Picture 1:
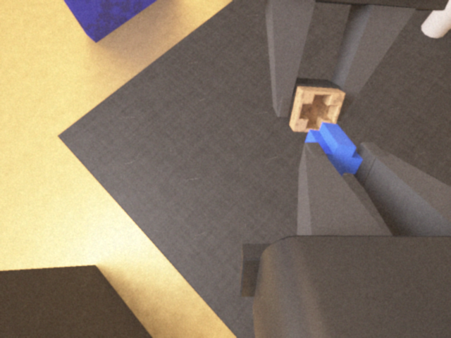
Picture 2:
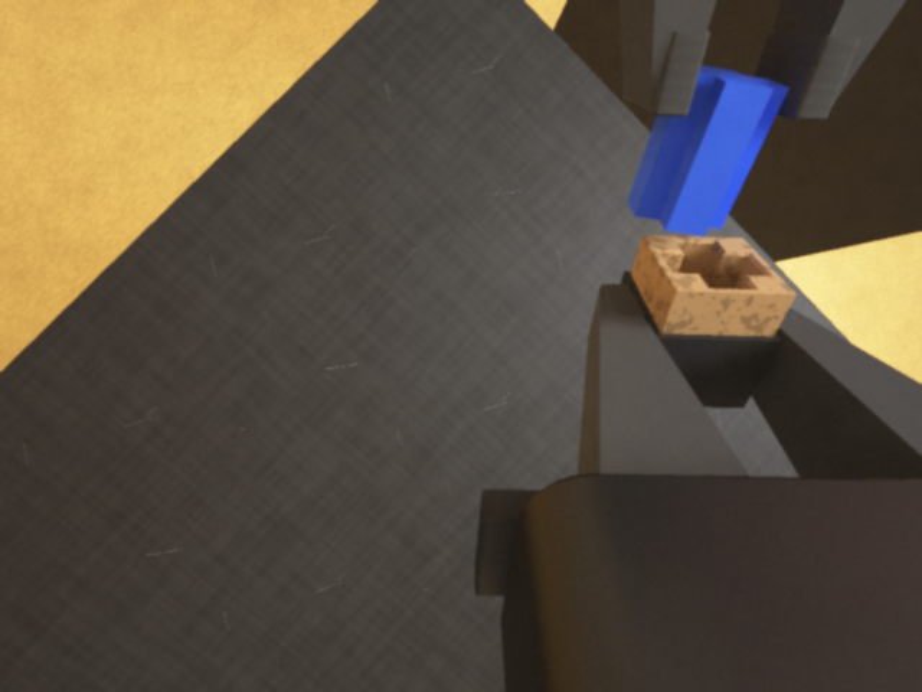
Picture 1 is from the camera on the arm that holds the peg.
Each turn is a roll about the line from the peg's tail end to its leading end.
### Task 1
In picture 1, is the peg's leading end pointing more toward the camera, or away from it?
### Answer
away
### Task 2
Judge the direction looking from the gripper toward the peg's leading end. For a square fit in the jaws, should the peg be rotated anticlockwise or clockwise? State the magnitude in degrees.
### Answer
anticlockwise, 7°
